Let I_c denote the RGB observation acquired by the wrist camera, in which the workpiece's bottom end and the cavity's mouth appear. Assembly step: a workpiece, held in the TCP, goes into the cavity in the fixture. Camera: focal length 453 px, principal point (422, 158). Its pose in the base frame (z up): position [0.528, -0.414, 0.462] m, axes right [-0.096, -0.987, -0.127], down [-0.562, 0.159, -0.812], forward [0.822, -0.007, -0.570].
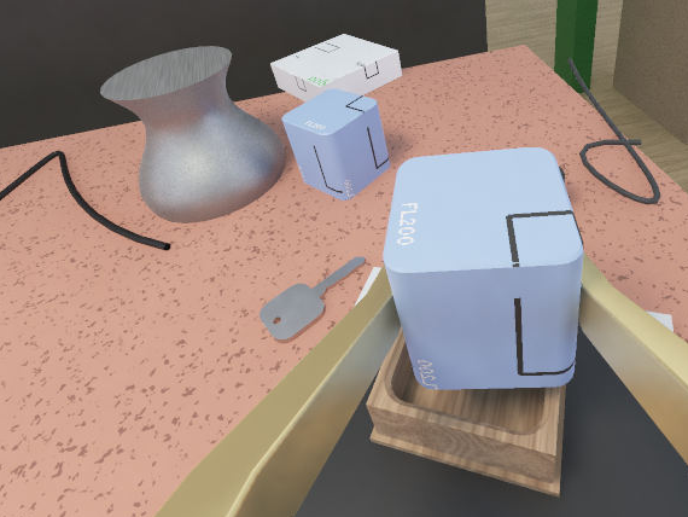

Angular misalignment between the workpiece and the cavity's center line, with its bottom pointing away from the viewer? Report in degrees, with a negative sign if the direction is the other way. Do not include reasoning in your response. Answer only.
-1
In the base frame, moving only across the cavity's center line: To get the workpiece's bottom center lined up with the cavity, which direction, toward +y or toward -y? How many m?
+y, 0.0055 m
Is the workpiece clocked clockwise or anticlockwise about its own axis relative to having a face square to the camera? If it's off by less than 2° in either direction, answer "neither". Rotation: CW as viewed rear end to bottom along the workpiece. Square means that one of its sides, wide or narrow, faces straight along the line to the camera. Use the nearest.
neither
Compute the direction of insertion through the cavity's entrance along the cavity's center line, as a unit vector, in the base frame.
[0.00, 0.00, -1.00]
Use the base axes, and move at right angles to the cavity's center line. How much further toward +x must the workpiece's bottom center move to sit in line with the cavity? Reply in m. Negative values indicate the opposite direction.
-0.0008
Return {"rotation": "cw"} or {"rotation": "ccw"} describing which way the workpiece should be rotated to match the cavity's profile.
{"rotation": "cw"}
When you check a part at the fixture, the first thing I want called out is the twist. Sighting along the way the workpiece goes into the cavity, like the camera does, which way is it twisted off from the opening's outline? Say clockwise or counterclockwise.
counterclockwise
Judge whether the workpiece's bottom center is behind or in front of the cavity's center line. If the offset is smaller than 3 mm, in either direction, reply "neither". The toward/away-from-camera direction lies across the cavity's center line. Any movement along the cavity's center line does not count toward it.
neither
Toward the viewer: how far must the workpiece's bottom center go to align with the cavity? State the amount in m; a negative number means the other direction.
0.0015
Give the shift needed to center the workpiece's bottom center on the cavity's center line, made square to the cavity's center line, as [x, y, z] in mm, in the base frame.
[-0.8, 5.5, 0.0]
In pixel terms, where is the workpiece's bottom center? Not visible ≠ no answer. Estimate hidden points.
(488, 319)
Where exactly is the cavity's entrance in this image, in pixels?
(474, 341)
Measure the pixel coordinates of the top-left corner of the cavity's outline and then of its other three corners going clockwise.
(427, 275), (554, 295), (540, 434), (383, 393)
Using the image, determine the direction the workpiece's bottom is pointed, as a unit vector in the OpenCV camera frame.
[0.14, 0.82, 0.55]
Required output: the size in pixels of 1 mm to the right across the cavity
2.9
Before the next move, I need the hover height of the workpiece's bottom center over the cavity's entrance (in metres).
0.0097 m
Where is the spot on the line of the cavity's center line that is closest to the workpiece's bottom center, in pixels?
(472, 324)
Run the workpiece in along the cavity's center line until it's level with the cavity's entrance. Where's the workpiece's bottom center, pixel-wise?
(489, 336)
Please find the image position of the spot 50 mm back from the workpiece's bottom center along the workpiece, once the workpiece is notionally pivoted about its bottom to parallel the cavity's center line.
(480, 206)
